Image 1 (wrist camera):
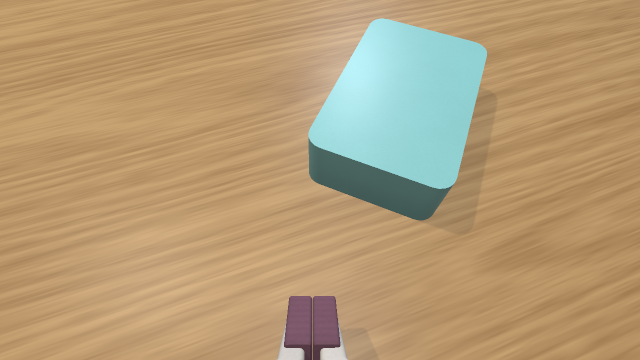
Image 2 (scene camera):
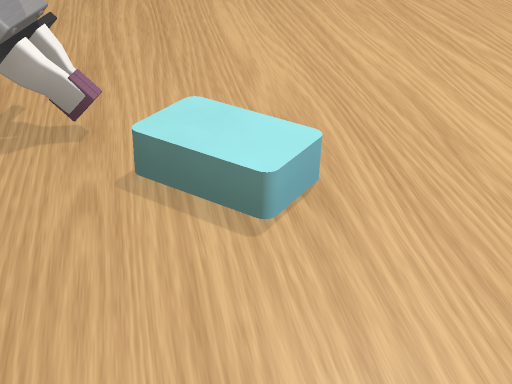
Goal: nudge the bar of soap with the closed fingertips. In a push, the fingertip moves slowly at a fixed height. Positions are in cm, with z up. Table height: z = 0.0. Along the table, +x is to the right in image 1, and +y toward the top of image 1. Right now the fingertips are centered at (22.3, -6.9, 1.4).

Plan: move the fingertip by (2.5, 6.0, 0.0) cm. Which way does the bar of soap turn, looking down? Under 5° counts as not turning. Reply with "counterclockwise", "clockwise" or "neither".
neither
